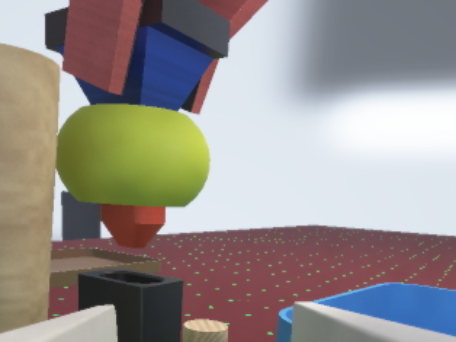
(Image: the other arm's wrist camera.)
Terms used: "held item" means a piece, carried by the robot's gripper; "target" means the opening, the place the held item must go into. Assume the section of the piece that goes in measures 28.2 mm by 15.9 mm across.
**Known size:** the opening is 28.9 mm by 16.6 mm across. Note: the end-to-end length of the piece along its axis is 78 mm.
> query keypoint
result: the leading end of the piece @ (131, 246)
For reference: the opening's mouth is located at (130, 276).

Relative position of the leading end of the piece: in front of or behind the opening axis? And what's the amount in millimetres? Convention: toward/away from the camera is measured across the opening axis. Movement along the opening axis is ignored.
Can't tell exactly from this view: probably between 10 mm in front and 4 mm behind. I'd look again from closer, or from another side.
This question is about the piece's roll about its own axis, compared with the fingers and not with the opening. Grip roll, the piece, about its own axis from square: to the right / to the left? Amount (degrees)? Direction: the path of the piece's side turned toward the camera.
0°
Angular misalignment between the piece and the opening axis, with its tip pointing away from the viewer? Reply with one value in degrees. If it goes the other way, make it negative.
0
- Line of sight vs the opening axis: 80°
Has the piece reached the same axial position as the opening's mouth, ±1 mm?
No
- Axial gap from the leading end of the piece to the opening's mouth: 12 mm
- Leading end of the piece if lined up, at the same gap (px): (130, 246)
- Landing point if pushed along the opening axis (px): (130, 276)
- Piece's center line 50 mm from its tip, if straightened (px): (133, 107)
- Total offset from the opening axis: 0 mm
